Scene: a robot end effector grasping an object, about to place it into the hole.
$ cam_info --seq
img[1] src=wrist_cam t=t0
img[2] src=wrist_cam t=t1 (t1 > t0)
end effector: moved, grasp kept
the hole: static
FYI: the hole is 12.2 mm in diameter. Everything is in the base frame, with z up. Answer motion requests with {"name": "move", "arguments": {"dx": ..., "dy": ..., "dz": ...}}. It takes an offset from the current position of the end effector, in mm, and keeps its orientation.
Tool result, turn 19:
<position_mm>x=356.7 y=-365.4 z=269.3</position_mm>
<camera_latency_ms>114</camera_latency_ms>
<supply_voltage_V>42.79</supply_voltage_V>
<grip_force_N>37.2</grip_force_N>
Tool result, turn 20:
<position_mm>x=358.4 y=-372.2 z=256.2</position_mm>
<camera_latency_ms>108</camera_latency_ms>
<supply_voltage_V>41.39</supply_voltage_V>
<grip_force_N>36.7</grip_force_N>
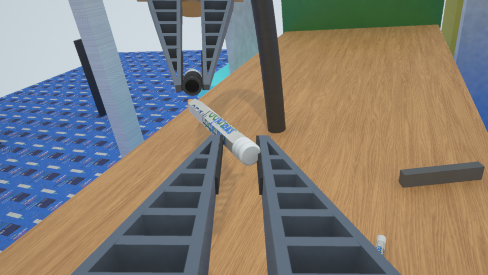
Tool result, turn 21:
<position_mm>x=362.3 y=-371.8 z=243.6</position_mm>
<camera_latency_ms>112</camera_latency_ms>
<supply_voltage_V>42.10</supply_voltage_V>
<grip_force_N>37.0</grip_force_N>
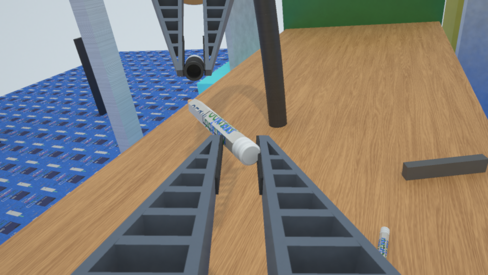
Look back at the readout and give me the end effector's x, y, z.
x=362.3 y=-371.8 z=243.6
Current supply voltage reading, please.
42.10 V
